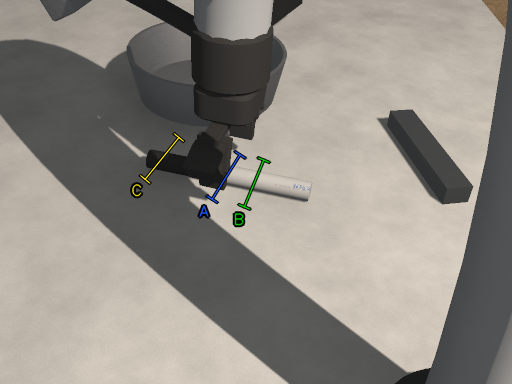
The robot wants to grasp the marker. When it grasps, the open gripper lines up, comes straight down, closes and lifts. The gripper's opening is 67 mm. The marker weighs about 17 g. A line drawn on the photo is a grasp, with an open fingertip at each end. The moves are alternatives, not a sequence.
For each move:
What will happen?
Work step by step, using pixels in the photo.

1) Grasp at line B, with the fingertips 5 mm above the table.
Open fingertips: (244, 206) and (263, 160)
Way in: clear.
The fingers overlap it by 11 mm from their tips.
Width at the pads: 15 mm
Once gripped, the pads press on it head-on.
Weight: about 17 g
Center of mass: (227, 174), 23 mm horizontally from the middle of where it's gripped
The pads can hold that.
Answer: It's held firmly, and lifts cleanly.

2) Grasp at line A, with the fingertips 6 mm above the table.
Open fingertips: (212, 199) and (239, 154)
Way in: clear.
The fingers overlap it by 10 mm from their tips.
Width at the pads: 16 mm
Once gripped, the pads press on it head-on.
Weight: about 17 g
Center of mass: (227, 174), 1 mm horizontally from the middle of where it's gripped
The pads can hold that.
Answer: It's held firmly, and lifts cleanly.
